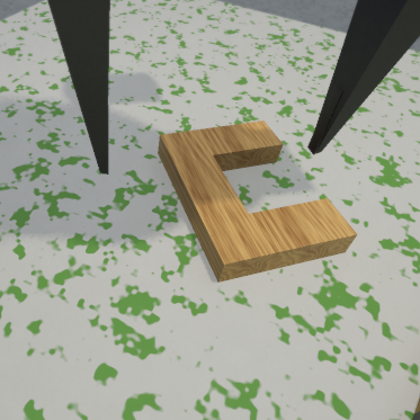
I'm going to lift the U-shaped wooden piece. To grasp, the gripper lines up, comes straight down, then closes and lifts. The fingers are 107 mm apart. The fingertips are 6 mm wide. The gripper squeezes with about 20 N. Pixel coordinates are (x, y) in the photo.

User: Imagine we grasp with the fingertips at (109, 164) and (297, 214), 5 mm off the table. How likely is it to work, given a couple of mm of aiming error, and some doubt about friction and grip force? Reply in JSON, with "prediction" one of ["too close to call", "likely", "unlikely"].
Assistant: {"prediction": "unlikely"}
